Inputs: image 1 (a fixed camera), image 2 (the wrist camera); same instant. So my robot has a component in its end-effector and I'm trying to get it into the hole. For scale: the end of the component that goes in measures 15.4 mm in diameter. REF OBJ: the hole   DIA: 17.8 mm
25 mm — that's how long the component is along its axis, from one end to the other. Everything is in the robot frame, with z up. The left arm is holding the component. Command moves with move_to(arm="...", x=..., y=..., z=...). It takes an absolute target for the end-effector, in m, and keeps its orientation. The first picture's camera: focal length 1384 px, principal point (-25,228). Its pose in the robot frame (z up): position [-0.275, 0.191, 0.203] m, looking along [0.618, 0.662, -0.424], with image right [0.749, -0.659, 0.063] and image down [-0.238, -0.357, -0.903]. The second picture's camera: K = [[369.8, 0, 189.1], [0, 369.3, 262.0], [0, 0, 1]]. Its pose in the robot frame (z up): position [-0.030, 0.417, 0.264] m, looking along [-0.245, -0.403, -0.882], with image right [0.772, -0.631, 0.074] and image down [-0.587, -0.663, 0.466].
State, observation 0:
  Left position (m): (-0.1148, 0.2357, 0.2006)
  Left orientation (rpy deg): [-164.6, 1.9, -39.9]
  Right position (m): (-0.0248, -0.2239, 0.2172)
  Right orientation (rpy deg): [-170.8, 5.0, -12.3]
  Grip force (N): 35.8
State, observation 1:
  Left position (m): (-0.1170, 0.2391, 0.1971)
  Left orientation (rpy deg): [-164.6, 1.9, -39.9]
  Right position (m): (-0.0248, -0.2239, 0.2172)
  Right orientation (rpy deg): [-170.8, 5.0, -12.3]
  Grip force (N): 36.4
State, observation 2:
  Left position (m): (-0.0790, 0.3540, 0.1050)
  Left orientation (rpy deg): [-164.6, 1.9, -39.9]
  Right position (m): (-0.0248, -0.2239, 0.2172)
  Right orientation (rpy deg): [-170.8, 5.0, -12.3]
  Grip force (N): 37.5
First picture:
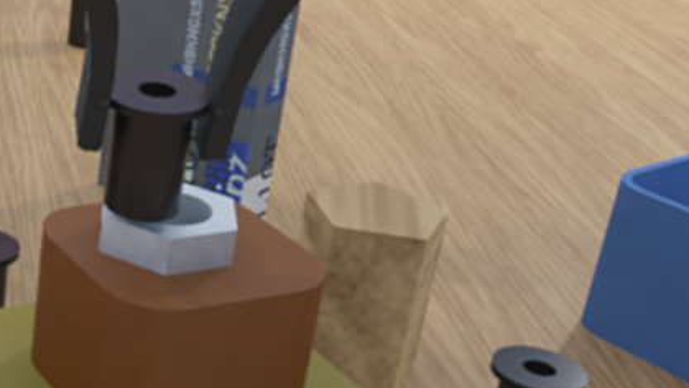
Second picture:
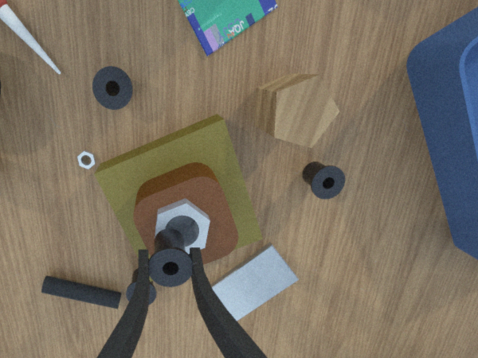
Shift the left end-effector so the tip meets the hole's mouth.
move_to(arm="left", x=-0.0711, y=0.3531, z=0.1025)

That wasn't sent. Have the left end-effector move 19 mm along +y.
move_to(arm="left", x=-0.0790, y=0.3730, z=0.1050)
